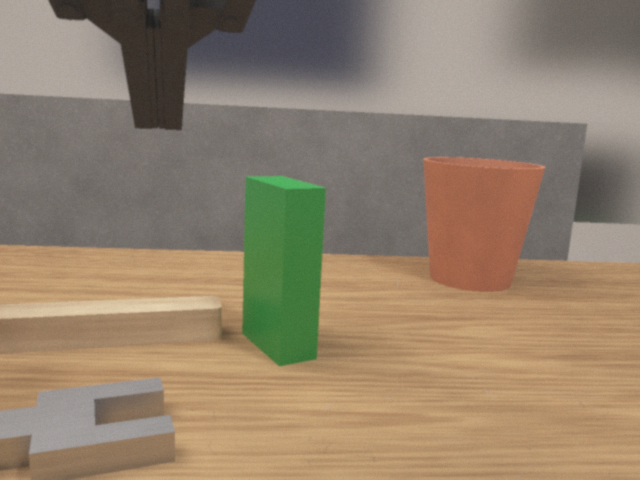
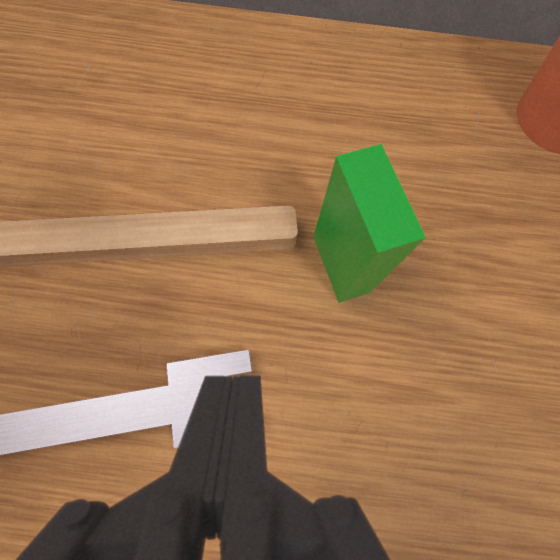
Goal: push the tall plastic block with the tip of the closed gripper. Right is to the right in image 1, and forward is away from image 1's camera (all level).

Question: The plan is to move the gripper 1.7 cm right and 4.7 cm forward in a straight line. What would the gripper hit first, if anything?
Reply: Nothing
